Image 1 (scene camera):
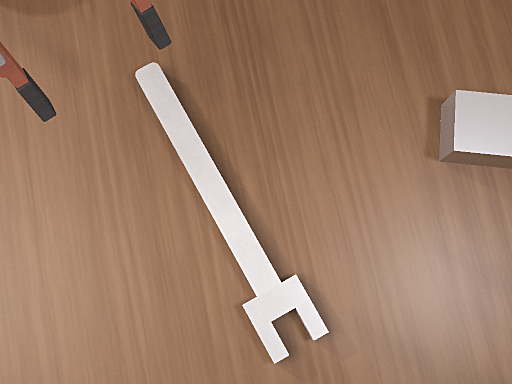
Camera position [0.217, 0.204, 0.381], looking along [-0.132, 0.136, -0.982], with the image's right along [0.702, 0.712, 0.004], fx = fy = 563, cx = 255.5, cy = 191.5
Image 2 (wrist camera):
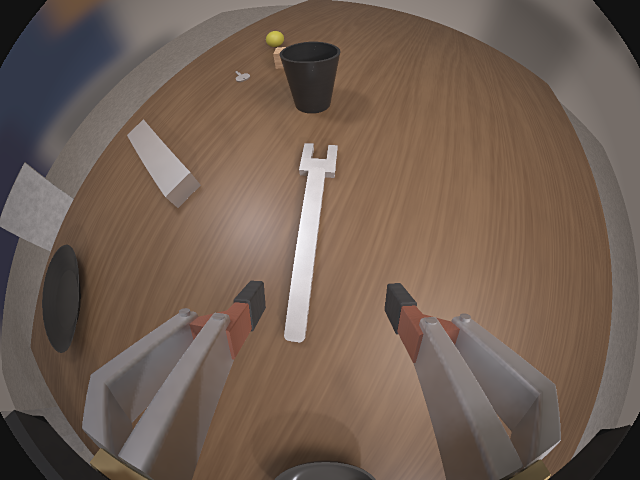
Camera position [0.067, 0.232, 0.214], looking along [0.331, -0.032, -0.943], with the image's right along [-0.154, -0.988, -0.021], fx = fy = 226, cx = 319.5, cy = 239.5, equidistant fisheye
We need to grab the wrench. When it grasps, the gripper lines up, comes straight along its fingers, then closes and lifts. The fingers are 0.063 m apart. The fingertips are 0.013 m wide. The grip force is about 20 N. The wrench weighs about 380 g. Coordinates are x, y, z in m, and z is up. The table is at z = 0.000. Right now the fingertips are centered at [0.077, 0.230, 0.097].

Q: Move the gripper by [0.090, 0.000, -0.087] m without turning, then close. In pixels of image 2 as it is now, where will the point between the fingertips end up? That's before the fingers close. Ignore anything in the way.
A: [310, 214]

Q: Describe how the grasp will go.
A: It's held firmly, and lifts cleanly.

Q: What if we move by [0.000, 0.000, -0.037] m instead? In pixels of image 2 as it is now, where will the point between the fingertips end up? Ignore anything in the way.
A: [325, 302]

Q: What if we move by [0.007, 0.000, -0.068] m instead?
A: [323, 296]
